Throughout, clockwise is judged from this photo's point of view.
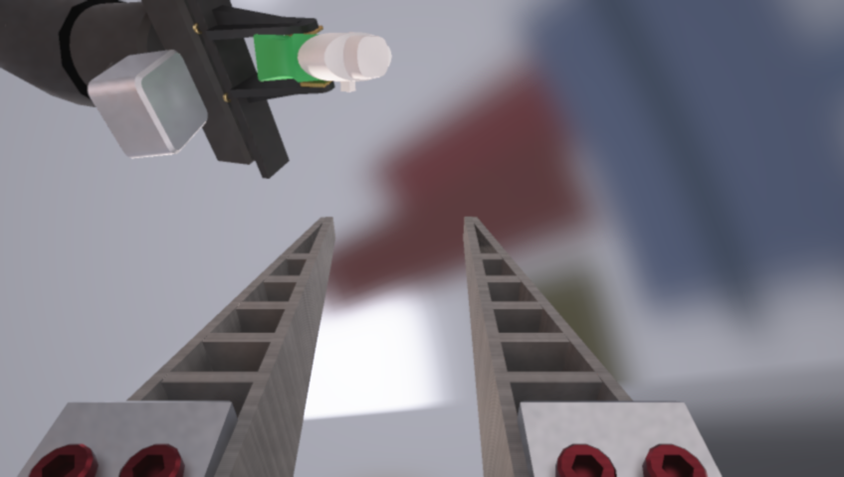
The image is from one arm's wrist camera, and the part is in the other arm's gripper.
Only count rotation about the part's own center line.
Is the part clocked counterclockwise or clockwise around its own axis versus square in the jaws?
Clockwise

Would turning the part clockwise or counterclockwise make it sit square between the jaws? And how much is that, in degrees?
Counterclockwise, 20 degrees
